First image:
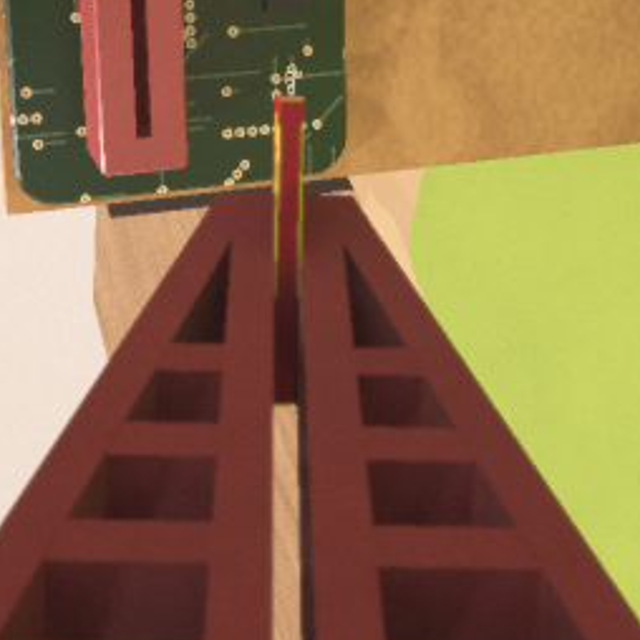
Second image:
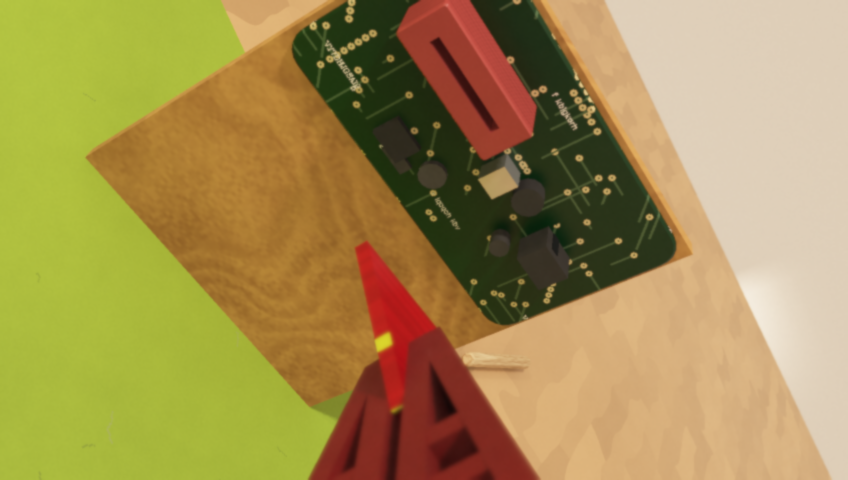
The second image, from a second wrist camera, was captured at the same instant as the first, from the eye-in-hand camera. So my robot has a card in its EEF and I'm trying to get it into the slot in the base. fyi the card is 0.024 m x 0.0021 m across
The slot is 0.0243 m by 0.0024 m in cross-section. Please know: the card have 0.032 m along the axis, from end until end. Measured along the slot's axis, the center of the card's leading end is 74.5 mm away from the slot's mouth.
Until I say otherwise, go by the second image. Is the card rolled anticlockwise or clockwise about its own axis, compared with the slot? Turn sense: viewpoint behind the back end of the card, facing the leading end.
Clockwise
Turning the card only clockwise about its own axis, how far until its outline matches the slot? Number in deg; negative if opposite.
-5
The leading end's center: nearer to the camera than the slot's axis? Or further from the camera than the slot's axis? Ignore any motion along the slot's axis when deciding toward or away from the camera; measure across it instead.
Nearer
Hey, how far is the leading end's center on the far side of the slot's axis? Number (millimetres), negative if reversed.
-1
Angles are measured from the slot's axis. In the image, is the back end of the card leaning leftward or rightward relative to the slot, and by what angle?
Rightward, 21°
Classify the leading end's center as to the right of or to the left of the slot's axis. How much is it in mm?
0 mm
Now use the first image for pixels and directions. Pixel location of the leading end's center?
(282, 215)
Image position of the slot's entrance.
(140, 58)
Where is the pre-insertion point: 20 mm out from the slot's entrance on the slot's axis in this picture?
(170, 88)
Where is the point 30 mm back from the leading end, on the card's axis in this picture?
(287, 249)
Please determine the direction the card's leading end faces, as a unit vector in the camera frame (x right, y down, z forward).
[-0.02, 0.03, 1.00]
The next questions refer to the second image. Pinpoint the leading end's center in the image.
(402, 294)
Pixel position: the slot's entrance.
(465, 86)
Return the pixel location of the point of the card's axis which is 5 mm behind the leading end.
(407, 316)
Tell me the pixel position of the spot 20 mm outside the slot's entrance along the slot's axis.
(451, 129)
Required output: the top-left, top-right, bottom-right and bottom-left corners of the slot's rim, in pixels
(429, 42), (439, 36), (499, 128), (490, 133)
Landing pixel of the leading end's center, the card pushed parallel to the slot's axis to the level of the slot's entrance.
(467, 82)
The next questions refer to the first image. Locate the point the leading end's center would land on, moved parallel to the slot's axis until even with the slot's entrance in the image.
(135, 62)
